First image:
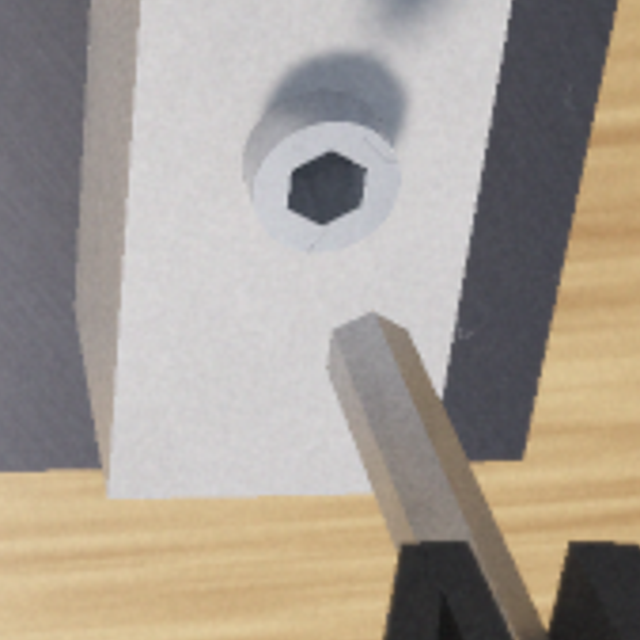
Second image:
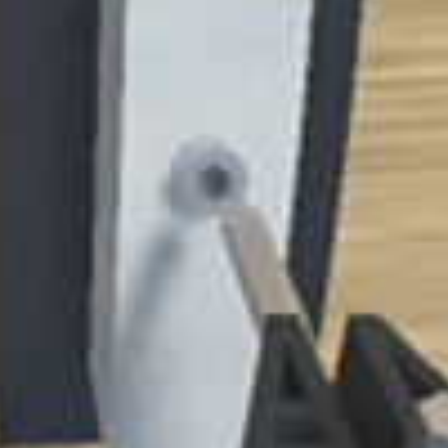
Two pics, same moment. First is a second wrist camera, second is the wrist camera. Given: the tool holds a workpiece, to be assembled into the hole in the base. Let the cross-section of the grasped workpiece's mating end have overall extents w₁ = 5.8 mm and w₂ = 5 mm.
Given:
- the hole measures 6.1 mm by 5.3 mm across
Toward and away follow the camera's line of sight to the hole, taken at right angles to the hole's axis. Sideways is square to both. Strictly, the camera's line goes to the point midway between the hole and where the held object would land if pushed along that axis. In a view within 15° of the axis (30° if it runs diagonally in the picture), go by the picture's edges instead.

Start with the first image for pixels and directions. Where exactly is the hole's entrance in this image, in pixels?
[326, 188]
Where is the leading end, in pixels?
[365, 347]
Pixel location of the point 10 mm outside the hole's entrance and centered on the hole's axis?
[353, 261]
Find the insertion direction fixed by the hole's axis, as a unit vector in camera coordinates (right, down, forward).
[0.00, -0.61, 0.79]
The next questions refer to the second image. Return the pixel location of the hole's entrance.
[212, 184]
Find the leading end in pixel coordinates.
[239, 219]
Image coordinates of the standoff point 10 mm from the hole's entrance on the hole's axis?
[227, 216]
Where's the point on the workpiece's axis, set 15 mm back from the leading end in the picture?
[266, 286]
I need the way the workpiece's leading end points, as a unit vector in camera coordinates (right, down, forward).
[-0.01, -0.59, 0.81]
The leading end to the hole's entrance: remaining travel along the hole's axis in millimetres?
16.3 mm
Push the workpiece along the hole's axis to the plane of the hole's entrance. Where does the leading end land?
[214, 166]
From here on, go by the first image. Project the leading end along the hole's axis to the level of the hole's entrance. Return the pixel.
[321, 223]
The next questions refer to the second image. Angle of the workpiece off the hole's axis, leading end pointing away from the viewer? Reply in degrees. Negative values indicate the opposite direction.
-4
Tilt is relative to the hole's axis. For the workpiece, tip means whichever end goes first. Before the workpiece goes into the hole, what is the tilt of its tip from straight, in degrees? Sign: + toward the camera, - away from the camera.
+4°
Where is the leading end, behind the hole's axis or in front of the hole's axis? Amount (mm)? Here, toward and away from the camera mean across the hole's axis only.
in front, 2.4 mm
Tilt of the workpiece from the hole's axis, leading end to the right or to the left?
right
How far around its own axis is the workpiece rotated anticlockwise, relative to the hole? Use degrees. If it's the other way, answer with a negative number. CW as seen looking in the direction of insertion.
-2
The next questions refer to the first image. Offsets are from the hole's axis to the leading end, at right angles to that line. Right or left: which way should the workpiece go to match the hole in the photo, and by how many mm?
Right, 1.2 mm
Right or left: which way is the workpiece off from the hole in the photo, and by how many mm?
Left, 1.2 mm
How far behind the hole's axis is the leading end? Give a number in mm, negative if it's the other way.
2.5
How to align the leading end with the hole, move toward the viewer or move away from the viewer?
toward
